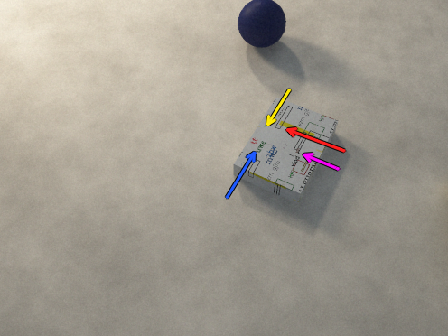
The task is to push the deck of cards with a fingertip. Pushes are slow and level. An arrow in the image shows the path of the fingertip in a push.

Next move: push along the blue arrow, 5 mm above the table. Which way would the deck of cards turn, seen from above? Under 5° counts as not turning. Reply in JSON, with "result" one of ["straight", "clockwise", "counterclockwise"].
{"result": "clockwise"}
